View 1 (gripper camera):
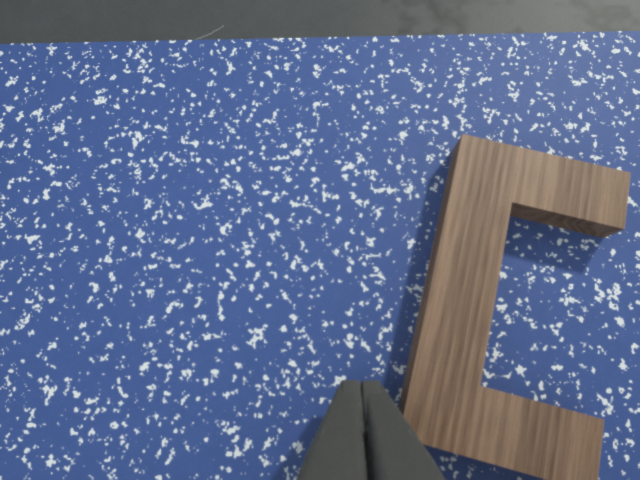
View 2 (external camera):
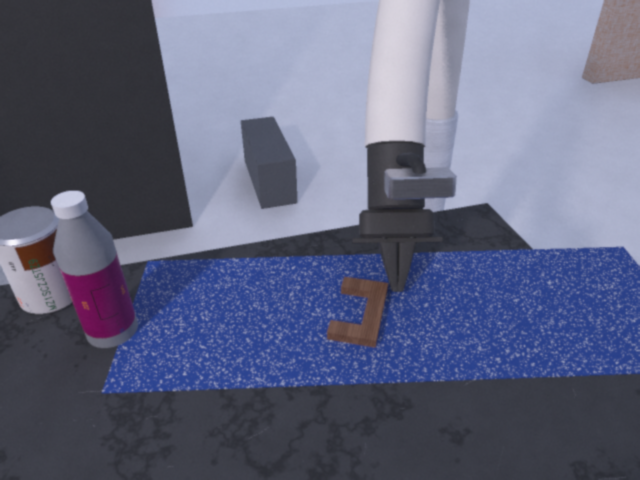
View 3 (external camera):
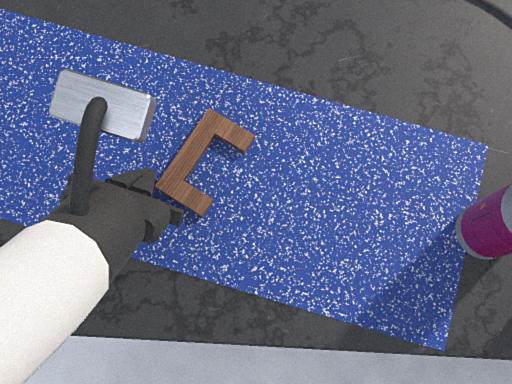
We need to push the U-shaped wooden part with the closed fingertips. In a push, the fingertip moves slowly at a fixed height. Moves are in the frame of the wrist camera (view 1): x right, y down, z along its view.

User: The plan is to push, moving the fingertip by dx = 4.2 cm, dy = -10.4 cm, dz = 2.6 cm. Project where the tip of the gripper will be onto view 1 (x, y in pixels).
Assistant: (472, 78)

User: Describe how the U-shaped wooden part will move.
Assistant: It slides along with almost no turn.
